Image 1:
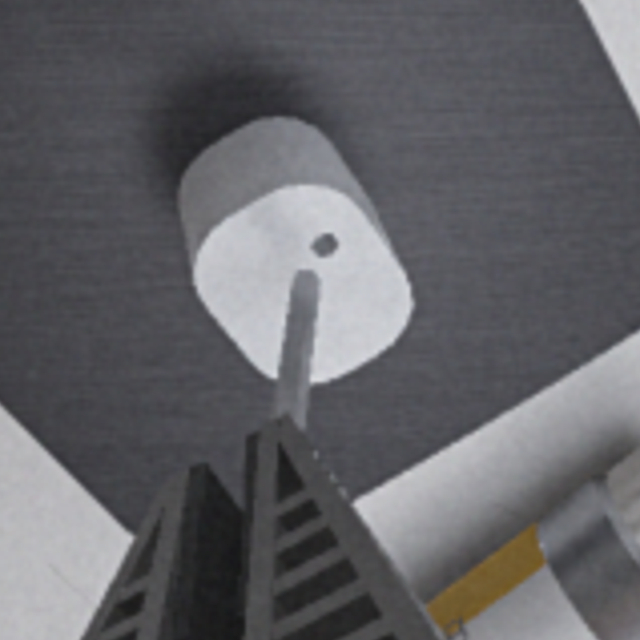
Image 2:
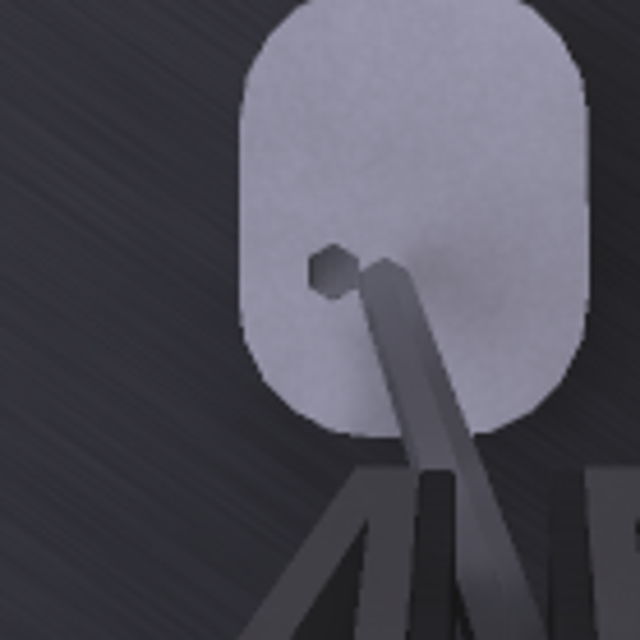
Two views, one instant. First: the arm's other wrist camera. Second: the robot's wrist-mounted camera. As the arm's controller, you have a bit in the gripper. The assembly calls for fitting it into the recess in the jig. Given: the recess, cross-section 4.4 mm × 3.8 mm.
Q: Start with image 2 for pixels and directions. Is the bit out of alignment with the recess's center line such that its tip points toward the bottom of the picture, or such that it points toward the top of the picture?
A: Up
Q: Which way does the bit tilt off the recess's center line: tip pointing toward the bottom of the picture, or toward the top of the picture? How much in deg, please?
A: 13 degrees up
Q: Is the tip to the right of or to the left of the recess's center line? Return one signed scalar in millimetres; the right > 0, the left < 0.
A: +4.0
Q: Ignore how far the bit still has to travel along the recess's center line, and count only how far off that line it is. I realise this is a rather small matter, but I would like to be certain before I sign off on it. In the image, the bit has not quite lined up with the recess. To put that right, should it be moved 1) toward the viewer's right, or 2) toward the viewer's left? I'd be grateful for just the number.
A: 2
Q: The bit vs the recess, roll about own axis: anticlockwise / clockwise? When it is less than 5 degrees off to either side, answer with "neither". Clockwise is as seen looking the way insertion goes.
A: neither
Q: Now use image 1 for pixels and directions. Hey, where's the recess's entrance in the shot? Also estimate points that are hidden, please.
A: (324, 245)
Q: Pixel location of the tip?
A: (306, 279)
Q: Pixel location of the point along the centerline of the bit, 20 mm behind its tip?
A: (297, 349)
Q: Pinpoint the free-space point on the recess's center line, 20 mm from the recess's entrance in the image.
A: (356, 325)
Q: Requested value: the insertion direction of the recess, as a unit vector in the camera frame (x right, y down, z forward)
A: [-0.16, -0.44, 0.89]
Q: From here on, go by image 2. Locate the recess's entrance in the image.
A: (333, 272)
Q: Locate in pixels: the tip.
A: (383, 283)
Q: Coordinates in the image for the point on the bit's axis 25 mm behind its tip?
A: (424, 401)
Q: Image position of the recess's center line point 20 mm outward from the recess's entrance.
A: (313, 290)
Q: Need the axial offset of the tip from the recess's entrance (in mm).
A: 5.6
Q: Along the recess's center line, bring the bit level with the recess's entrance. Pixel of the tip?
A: (387, 278)
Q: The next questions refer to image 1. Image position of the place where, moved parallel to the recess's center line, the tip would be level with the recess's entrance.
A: (299, 258)
